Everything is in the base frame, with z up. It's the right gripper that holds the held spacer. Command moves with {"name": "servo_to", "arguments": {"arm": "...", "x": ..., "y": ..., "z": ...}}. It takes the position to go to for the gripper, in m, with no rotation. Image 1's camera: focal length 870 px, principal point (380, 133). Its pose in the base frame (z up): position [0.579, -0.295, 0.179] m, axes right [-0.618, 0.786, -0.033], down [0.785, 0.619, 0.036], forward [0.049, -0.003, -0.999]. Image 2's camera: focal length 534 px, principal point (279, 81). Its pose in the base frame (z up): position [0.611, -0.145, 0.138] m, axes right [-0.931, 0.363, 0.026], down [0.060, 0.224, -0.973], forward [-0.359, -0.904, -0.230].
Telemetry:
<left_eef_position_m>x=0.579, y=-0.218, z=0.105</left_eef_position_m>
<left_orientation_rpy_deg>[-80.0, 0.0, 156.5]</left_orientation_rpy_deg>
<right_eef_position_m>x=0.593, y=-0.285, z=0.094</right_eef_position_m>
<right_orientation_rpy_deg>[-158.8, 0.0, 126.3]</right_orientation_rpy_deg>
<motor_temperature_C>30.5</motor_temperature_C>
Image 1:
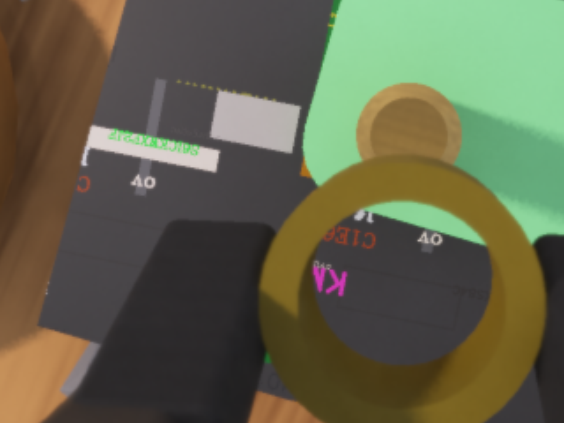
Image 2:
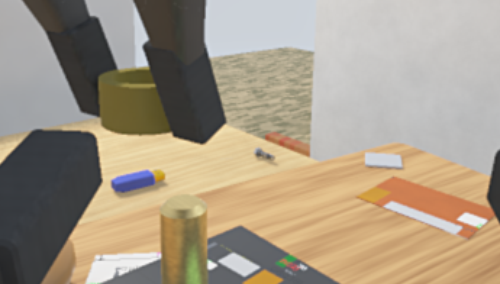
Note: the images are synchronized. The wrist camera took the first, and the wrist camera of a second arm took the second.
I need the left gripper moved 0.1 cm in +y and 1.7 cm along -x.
{"name": "servo_to", "arguments": {"arm": "left", "x": 0.562, "y": -0.217, "z": 0.105}}
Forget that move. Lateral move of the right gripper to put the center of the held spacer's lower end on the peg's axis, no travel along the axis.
{"name": "servo_to", "arguments": {"arm": "right", "x": 0.582, "y": -0.292, "z": 0.094}}
